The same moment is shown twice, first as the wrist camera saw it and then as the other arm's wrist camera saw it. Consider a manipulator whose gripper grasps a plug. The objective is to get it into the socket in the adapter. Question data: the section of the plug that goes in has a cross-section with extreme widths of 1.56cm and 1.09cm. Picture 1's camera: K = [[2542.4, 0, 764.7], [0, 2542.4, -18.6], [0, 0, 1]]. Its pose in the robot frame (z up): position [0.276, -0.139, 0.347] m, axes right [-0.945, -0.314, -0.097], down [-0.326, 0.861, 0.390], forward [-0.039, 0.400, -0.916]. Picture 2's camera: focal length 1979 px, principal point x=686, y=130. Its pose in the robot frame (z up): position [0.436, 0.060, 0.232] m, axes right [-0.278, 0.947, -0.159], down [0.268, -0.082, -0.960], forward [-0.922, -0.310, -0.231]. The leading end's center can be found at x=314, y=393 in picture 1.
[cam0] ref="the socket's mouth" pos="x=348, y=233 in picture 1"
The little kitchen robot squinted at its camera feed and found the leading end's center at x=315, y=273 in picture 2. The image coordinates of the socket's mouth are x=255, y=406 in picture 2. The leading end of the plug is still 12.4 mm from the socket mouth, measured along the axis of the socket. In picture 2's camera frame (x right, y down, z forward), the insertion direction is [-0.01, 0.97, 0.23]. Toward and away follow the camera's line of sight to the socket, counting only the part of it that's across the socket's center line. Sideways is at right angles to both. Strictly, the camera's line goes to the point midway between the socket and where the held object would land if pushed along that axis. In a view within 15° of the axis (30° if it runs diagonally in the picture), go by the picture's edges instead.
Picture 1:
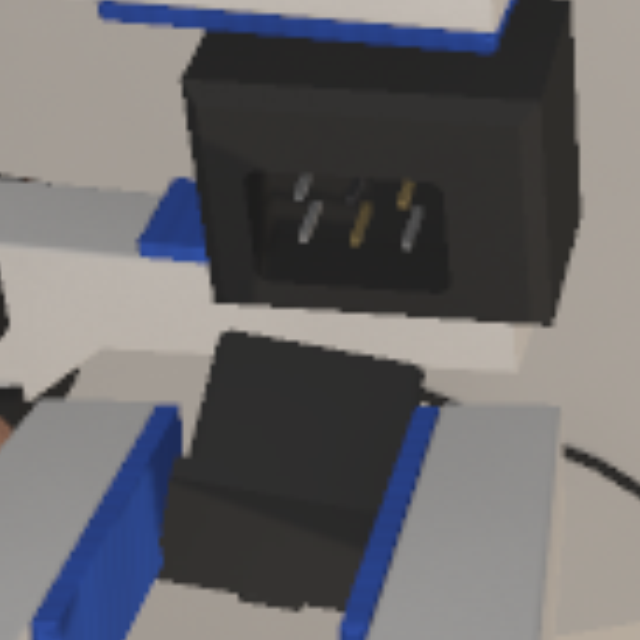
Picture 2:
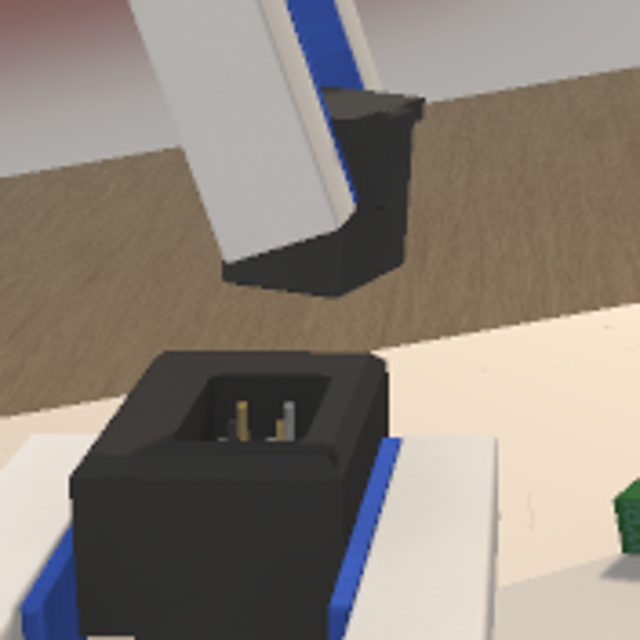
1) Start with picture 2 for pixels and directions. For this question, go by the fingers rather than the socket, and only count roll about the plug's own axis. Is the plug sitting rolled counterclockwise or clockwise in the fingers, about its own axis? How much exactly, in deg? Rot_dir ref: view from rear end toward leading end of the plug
Clockwise, 14°
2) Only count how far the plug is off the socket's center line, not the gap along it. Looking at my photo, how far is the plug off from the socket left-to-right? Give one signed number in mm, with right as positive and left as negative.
+5.6 mm
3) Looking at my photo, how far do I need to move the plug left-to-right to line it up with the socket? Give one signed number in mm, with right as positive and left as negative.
-5.6 mm
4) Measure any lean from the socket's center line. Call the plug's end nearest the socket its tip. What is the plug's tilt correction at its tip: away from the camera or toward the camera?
The tip needs 4° away from the camera.
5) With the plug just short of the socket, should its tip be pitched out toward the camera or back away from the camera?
Back away from the camera
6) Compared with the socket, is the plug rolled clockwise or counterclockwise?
Clockwise
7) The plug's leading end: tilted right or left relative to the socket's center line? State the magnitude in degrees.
Left, 5°
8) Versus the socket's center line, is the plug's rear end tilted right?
Yes
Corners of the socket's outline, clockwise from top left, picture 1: x=242, y=170, x=442, y=183, x=451, y=294, x=257, y=281
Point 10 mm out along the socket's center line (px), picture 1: x=316, y=315
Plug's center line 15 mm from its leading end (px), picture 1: x=281, y=547
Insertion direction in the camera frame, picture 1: [0.10, -0.54, 0.84]
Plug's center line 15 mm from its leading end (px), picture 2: x=326, y=103
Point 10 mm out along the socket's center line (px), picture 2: x=251, y=298
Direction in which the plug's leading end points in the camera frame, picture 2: [-0.09, 0.99, 0.15]
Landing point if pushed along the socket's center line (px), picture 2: x=320, y=407
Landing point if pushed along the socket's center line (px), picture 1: x=353, y=288
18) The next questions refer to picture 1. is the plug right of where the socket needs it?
yes
